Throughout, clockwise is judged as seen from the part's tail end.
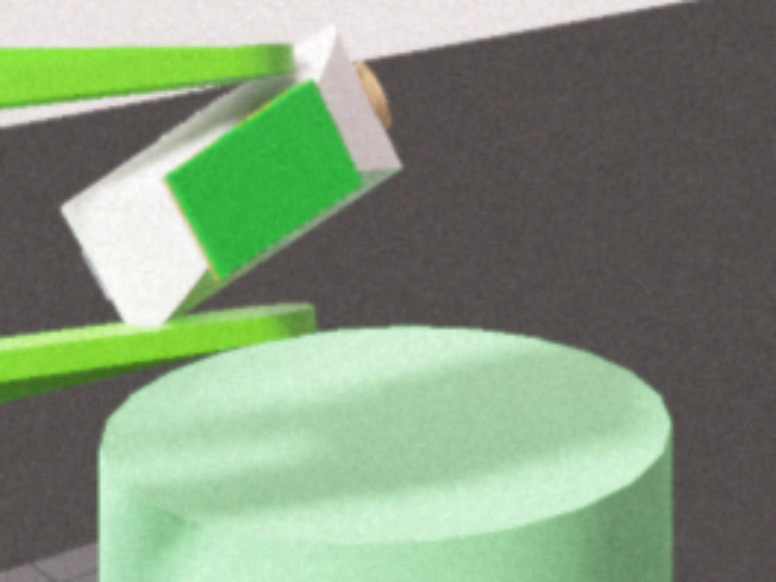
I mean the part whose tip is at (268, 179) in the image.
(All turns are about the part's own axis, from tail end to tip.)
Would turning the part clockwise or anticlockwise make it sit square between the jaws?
Anticlockwise
